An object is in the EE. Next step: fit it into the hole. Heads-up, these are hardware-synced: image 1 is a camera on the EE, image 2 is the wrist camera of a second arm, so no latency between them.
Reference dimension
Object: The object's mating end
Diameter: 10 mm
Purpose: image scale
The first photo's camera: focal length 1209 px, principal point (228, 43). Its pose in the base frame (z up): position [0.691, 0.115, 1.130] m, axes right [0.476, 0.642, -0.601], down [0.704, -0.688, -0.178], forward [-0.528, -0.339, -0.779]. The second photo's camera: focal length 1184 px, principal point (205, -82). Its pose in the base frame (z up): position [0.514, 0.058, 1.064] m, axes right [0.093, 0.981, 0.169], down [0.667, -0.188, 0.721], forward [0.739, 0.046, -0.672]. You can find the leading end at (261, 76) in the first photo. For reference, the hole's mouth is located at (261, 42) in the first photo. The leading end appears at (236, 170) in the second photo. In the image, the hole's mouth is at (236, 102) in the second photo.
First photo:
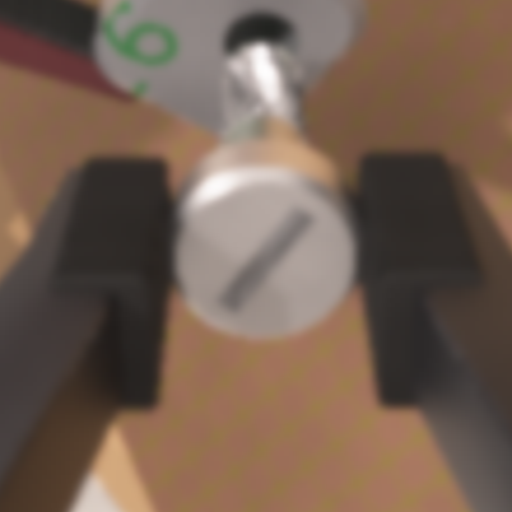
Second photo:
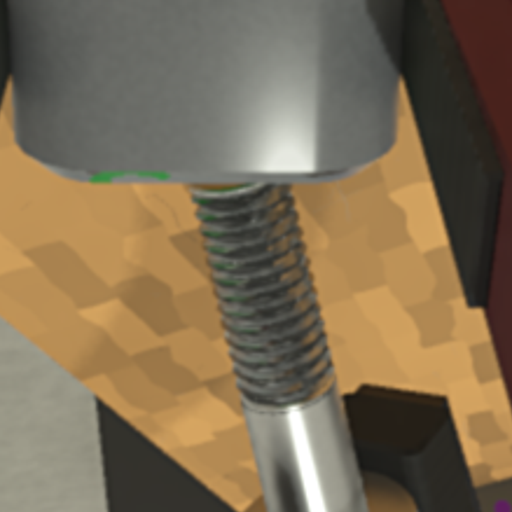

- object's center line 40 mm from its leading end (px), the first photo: (264, 238)
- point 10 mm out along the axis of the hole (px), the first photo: (261, 91)
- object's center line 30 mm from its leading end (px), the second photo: (305, 459)
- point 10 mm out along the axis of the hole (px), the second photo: (236, 198)
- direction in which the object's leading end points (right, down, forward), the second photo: [-0.23, -0.97, -0.10]
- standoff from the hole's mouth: 7.1 mm
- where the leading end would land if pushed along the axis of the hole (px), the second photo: (236, 102)
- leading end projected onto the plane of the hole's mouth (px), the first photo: (261, 42)

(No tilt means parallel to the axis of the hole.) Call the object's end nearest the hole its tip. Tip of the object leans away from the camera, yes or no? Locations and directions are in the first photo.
Yes
